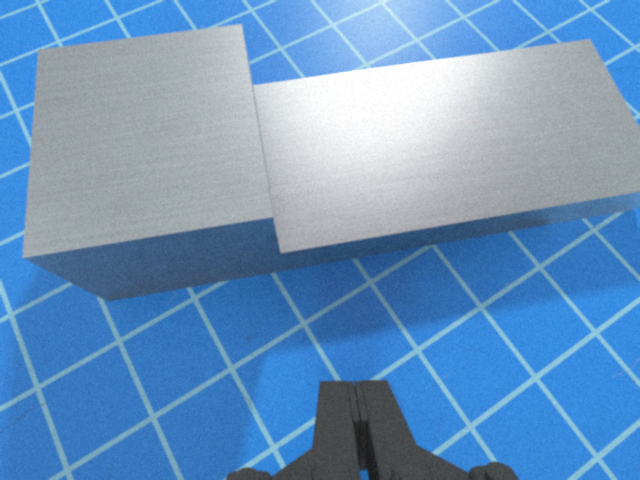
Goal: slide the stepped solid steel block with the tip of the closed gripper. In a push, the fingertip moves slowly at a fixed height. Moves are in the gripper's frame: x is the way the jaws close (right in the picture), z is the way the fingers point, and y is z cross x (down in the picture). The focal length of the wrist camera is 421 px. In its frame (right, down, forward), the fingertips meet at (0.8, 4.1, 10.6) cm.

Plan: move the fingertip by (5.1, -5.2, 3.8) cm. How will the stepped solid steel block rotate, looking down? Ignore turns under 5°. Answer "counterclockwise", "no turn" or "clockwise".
counterclockwise

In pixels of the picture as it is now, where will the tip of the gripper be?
(505, 178)

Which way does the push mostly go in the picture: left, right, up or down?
up
